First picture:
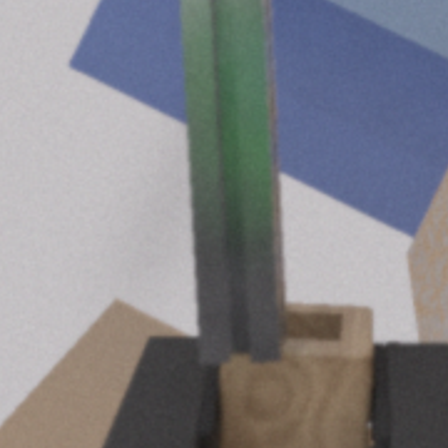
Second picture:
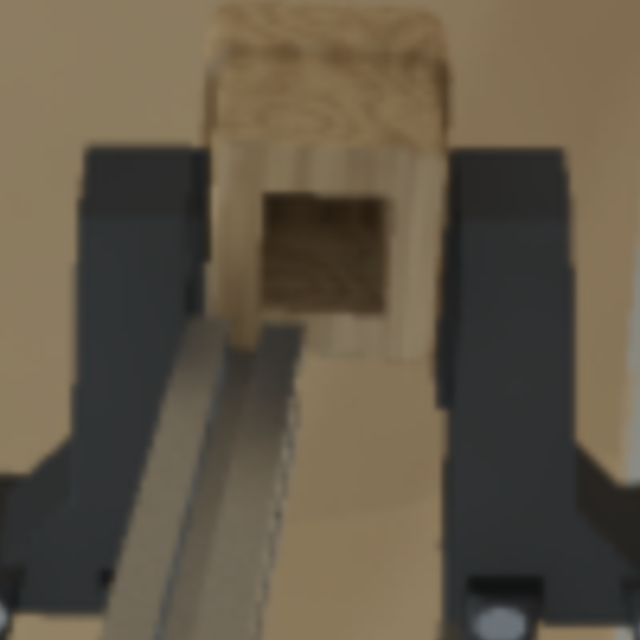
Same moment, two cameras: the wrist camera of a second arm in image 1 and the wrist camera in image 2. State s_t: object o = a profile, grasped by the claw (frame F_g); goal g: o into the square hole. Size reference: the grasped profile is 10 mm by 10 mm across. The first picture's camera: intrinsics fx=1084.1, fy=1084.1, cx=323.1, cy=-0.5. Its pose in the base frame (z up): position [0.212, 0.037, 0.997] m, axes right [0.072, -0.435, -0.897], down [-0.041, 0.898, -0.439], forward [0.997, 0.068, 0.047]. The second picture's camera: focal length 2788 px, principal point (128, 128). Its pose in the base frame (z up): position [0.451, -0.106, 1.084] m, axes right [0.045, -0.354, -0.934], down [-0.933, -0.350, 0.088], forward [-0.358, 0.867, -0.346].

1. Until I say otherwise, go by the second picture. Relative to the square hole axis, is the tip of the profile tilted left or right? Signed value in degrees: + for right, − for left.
+5
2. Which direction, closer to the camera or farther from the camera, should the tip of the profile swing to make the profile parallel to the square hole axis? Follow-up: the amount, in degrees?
0 deg
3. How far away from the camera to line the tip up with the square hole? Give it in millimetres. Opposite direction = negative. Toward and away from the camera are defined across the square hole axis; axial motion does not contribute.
-11
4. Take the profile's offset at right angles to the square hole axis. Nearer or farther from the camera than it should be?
farther
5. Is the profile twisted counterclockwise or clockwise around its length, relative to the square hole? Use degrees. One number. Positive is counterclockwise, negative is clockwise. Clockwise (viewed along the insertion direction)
0
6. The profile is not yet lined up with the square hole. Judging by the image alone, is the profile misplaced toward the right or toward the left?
Toward the left
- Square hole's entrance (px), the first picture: (301, 325)
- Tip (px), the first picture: (245, 348)
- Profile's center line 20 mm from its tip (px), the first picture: (237, 191)
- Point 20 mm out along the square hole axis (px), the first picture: (306, 179)
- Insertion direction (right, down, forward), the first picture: [-0.03, 1.00, 0.04]
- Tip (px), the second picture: (244, 373)
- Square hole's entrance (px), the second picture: (325, 254)
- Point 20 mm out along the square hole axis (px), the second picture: (327, 356)
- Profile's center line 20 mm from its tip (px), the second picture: (220, 482)
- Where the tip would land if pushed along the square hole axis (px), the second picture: (245, 370)
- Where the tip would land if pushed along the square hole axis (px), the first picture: (245, 352)
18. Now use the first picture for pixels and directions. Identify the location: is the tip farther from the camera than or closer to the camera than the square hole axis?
Closer
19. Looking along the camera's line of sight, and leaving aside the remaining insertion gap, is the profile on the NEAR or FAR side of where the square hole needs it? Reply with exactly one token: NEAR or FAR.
NEAR
